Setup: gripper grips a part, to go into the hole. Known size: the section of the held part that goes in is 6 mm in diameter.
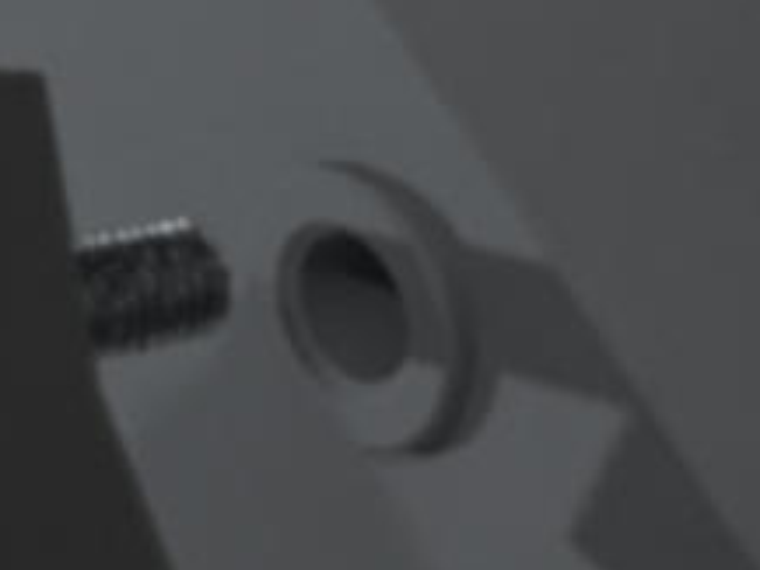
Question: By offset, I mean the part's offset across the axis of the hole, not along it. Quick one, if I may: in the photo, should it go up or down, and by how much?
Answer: Down, 3.9 mm

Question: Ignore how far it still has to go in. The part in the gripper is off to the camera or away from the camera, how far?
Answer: Away from the camera, 3.4 mm.

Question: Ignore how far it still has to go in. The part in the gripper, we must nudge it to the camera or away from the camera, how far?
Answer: To the camera, 3.4 mm.

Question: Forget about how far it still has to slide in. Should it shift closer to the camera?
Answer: Yes

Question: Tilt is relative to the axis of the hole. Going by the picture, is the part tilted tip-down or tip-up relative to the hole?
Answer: tip-down
